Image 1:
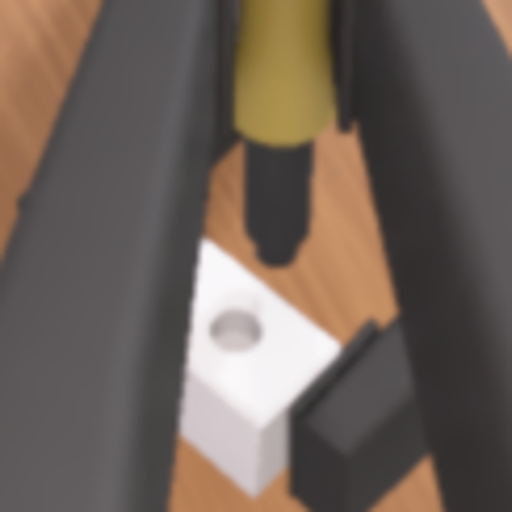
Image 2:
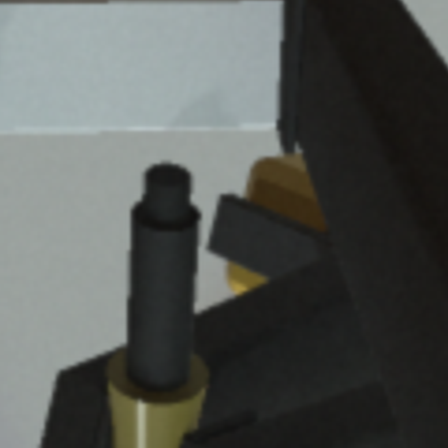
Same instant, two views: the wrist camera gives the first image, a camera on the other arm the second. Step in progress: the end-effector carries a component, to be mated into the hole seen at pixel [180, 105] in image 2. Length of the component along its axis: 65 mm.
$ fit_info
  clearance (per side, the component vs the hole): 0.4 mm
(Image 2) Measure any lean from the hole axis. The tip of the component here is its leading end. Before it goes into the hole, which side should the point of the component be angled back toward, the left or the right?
It should be angled back toward the left.

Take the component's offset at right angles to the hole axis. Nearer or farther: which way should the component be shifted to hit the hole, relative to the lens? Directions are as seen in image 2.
Farther

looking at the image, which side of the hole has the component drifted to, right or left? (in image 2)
left

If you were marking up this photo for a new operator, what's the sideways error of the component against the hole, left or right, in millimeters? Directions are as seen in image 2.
Left, 1.4 mm
